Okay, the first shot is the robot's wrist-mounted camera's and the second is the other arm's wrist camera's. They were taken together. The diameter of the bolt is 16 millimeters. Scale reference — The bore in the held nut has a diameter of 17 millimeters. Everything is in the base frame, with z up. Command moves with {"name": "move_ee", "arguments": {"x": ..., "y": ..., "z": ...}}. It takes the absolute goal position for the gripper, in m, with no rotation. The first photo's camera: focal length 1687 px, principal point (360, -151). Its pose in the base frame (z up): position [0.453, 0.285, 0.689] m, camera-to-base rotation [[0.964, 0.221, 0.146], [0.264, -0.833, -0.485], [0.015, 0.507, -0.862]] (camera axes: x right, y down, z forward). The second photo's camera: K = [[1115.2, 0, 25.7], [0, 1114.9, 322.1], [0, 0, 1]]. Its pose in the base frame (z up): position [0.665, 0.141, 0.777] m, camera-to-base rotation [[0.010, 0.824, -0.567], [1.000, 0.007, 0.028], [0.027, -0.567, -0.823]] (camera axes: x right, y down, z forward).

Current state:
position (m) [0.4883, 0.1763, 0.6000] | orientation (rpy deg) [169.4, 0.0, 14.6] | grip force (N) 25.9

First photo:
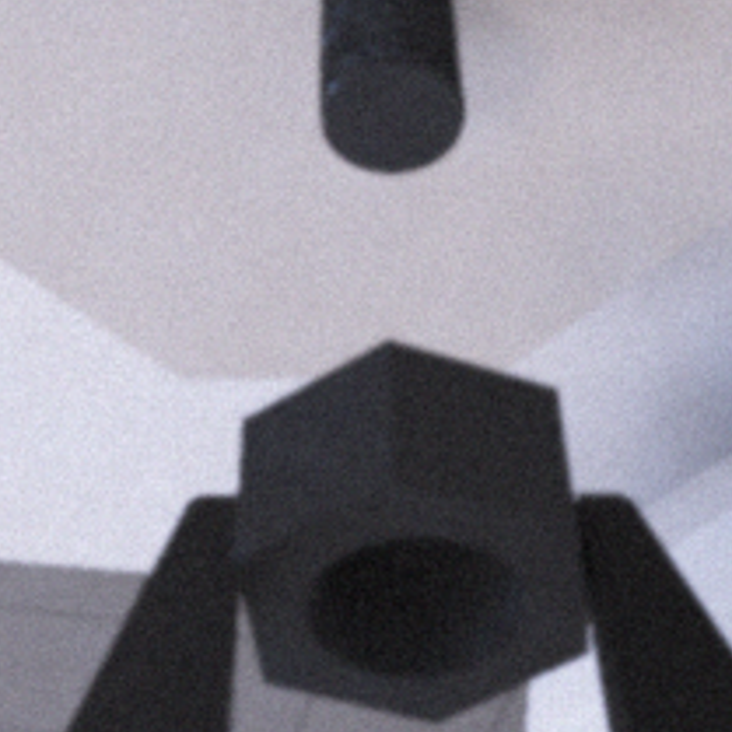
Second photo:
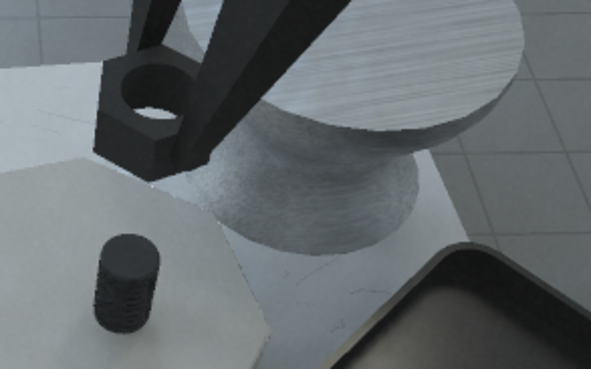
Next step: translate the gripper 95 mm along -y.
{"name": "move_ee", "arguments": {"x": 0.4883, "y": 0.0813, "z": 0.6000}}
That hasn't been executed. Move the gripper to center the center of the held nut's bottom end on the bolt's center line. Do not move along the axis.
{"name": "move_ee", "arguments": {"x": 0.4884, "y": 0.1760, "z": 0.6000}}
